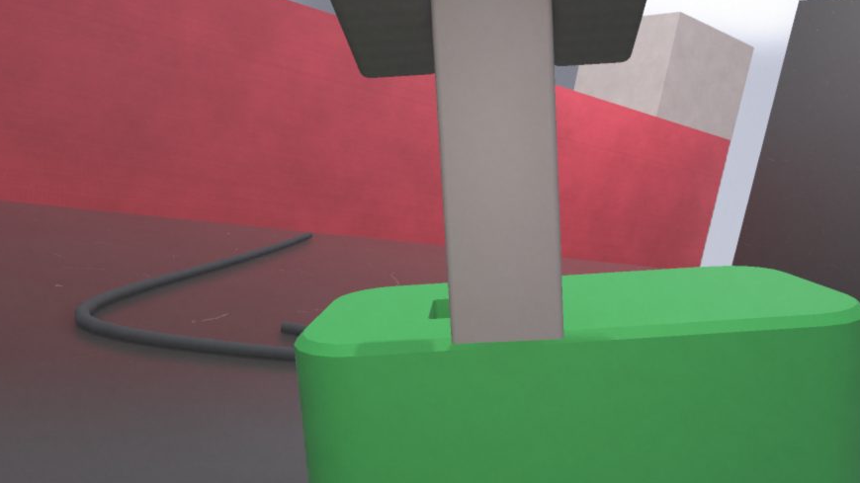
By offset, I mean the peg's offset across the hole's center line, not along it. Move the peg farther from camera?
Yes
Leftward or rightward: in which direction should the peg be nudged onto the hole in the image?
Leftward
